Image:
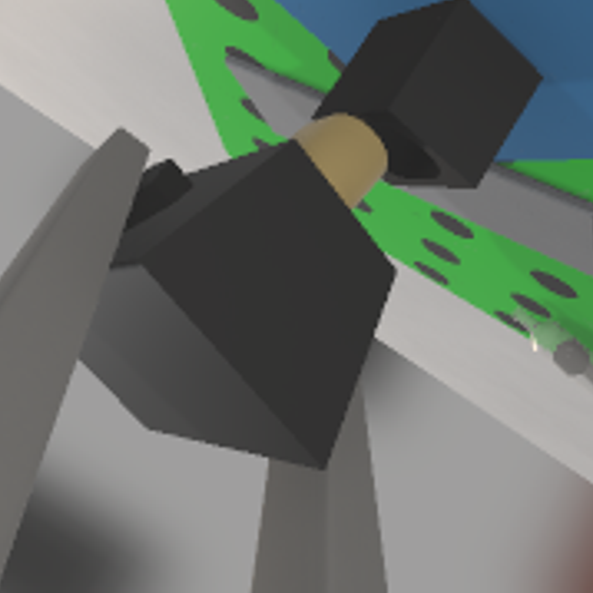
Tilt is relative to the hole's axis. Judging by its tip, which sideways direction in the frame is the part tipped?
Right

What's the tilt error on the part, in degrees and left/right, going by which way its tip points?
8° right

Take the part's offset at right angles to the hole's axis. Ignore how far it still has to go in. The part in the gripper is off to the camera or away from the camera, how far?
To the camera, 3.4 mm.

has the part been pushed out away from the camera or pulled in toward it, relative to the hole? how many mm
pulled in toward the camera, 3.4 mm

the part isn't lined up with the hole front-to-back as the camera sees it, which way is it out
forward, toward the camera

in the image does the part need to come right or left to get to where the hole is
right

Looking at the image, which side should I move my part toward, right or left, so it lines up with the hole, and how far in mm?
Right, 6.0 mm

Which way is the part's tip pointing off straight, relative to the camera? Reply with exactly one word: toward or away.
away

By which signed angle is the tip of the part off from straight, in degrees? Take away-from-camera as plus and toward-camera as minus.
+16°

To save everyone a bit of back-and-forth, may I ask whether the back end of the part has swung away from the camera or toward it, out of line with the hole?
Toward
